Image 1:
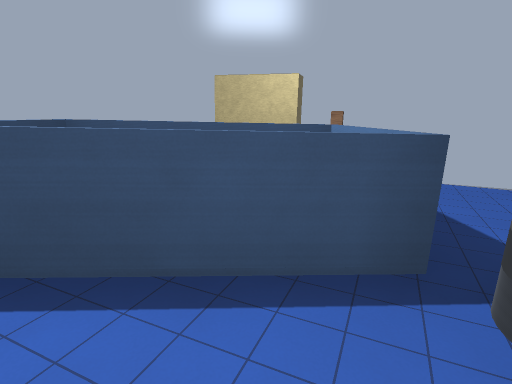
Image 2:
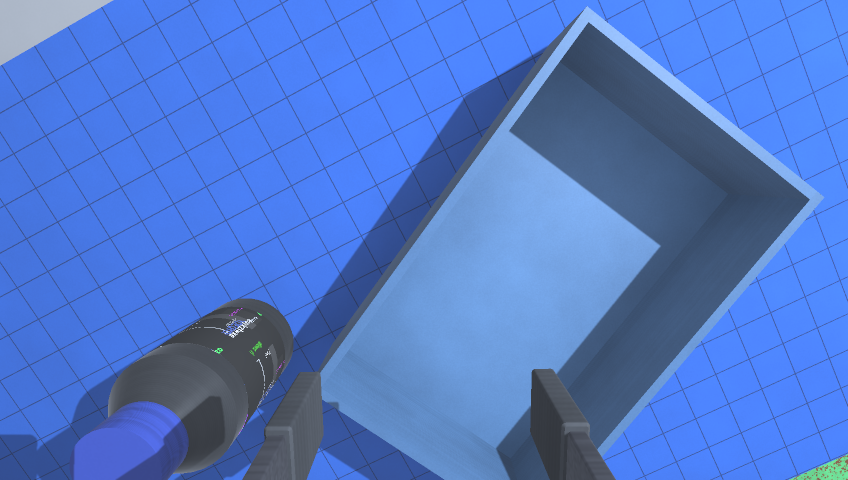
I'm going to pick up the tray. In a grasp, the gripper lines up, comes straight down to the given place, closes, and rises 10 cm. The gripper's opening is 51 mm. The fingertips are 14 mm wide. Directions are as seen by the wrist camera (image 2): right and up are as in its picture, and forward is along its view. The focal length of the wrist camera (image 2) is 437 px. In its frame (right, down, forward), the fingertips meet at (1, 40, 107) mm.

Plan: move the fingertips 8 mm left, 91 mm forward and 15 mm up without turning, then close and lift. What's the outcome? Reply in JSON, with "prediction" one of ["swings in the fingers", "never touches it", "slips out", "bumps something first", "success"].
{"prediction": "success"}

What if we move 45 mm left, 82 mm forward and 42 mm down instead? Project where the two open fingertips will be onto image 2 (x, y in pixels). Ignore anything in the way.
(262, 430) and (379, 428)

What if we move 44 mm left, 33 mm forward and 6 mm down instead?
(208, 383) and (367, 381)

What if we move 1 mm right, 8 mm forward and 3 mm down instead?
(332, 404) and (525, 401)

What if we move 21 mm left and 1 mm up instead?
(237, 398) and (445, 395)

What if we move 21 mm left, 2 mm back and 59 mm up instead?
(233, 161) and (445, 158)

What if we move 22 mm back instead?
(297, 445) and (557, 441)
